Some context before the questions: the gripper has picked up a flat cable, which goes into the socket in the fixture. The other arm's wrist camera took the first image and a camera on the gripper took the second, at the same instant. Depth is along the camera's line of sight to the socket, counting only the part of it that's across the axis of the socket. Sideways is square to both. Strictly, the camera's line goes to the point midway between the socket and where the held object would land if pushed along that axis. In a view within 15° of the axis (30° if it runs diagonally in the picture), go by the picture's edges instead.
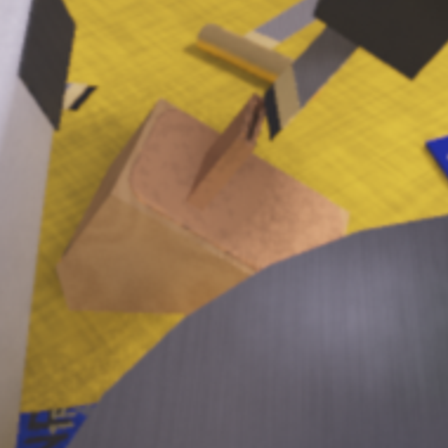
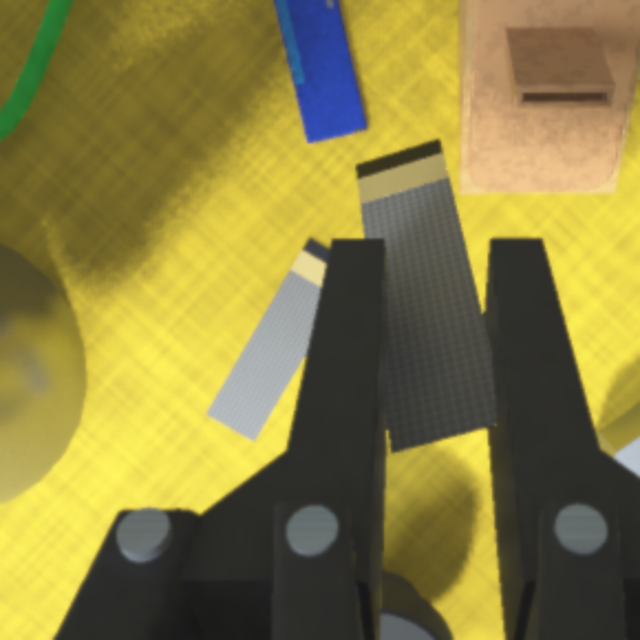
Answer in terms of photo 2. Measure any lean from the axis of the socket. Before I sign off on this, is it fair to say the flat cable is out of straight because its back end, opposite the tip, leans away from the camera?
Yes
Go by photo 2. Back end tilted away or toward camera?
away
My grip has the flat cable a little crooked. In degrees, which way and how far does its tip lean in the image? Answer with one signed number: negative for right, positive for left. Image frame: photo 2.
7°
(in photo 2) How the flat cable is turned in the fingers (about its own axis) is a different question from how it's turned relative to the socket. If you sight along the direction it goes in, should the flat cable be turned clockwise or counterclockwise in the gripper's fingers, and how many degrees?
Clockwise, 16 degrees
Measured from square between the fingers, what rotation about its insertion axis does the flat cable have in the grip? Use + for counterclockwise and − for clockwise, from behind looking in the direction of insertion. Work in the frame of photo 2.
16°
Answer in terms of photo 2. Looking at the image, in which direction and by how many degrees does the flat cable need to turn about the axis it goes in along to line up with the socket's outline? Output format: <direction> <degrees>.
clockwise 16
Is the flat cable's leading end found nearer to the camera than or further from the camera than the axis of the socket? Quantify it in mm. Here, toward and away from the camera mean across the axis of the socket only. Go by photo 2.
10.4 mm nearer
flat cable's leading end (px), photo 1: [266, 117]
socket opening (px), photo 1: [255, 119]
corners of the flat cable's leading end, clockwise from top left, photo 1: [262, 95], [264, 96], [271, 141], [269, 140]
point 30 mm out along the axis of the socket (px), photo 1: [319, 40]
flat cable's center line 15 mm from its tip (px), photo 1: [311, 69]
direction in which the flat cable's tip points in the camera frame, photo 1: [-0.65, 0.68, 0.34]
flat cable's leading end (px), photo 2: [397, 152]
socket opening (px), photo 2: [564, 97]
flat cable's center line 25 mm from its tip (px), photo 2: [416, 257]
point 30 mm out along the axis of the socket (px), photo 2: [588, 186]
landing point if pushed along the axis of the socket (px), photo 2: [400, 74]
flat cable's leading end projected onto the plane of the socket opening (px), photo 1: [204, 193]
